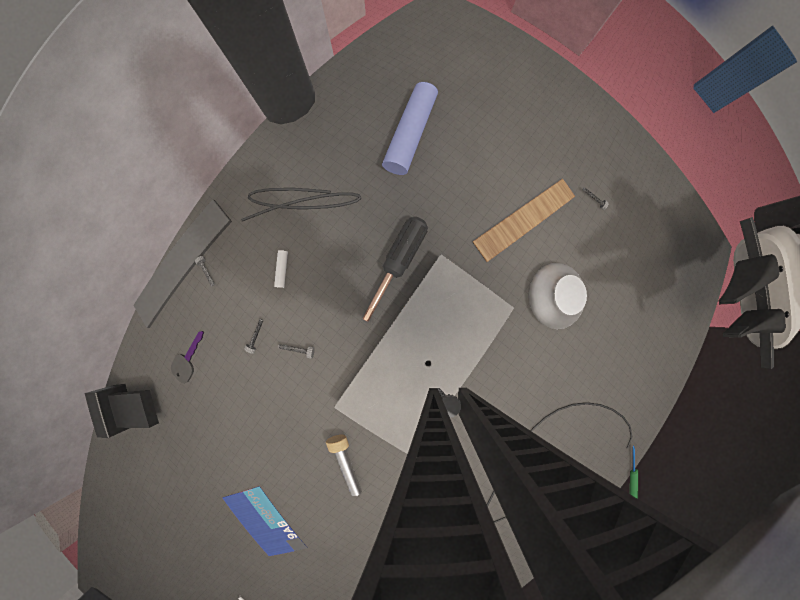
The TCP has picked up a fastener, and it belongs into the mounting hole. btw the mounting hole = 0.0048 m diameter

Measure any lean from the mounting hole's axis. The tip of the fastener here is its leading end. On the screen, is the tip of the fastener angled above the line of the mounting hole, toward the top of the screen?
No
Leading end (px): (437, 391)
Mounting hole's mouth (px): (428, 363)
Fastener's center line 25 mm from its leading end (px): (448, 404)
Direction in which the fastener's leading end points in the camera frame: [-0.06, 0.06, 1.00]
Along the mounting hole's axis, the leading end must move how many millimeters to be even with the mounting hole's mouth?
Hard to tell when looking along the axis: probably 66 to 90 mm. A side view would settle it.
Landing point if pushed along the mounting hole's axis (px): (423, 364)
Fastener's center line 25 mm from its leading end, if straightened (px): (445, 406)
